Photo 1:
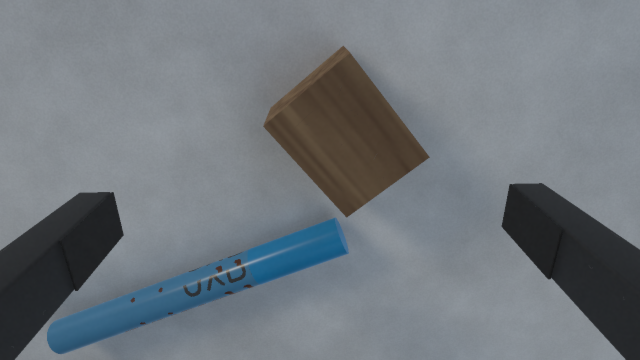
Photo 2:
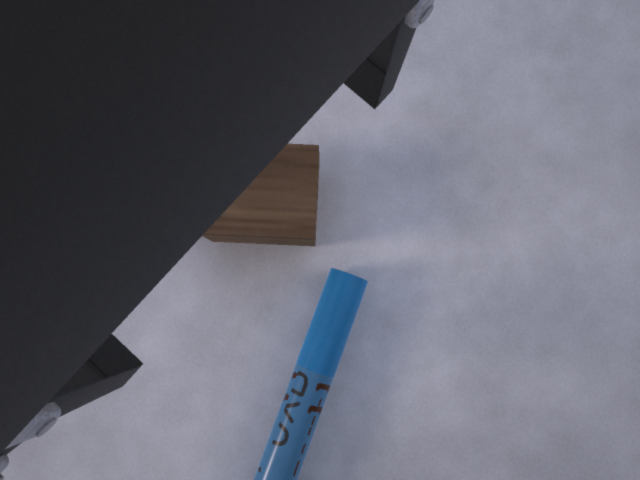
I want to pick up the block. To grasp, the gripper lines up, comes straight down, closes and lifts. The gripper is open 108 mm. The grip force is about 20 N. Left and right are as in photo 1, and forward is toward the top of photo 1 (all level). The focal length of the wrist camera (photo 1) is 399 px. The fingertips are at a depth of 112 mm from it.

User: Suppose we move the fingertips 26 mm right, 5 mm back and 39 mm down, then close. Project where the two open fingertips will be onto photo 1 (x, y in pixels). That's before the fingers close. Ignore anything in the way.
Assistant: [237, 176] and [523, 171]

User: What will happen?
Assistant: It slips out as the fingers close.
